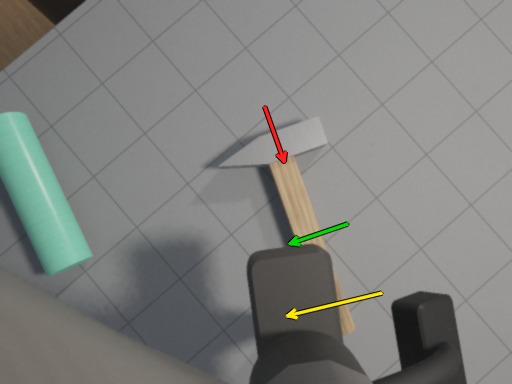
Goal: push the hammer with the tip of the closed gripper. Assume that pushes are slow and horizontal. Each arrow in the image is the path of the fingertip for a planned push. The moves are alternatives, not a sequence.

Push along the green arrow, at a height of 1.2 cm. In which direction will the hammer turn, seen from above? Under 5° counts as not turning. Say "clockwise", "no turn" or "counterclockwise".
clockwise

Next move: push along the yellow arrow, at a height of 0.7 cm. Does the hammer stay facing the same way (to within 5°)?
No

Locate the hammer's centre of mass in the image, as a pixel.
[283, 156]
